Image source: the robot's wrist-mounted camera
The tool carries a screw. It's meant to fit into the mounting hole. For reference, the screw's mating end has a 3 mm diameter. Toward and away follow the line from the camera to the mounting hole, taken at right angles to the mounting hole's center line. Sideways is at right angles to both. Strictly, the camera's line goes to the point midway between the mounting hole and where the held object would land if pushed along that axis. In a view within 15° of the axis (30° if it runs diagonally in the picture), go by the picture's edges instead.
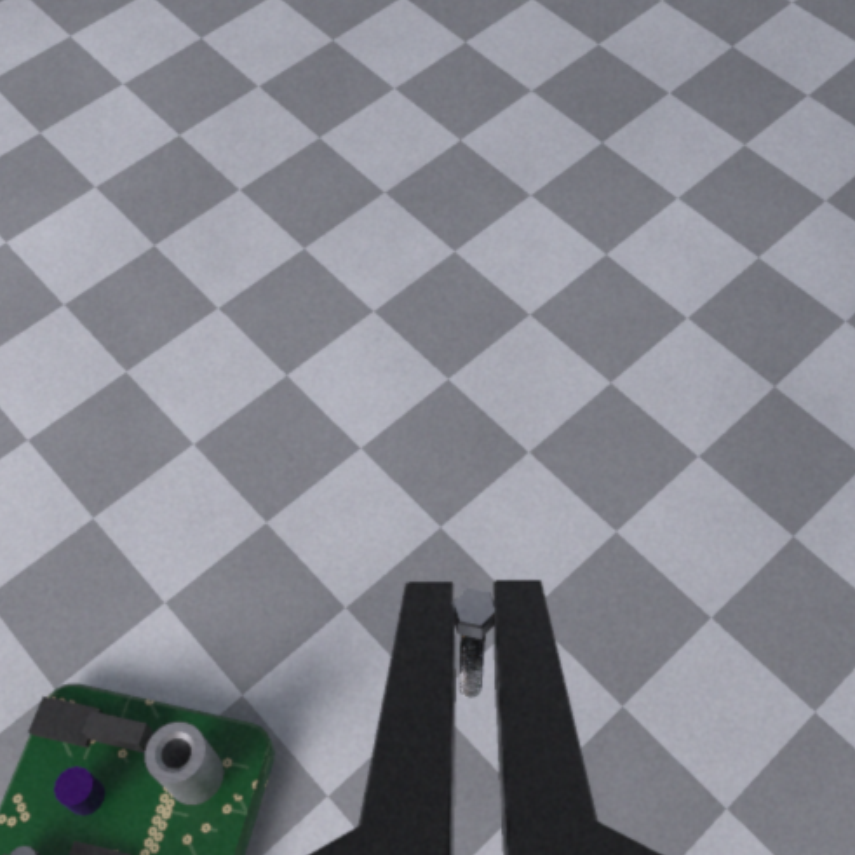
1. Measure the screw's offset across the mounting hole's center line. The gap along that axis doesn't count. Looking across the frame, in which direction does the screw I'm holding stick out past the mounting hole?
To the right.
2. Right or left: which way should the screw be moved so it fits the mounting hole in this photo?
left
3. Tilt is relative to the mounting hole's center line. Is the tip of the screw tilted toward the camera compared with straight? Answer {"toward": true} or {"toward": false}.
{"toward": true}
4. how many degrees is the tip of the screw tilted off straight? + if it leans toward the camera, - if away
+5°
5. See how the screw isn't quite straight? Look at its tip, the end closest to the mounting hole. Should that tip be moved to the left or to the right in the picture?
Right
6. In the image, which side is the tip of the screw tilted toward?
Left
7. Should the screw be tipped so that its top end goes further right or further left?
left
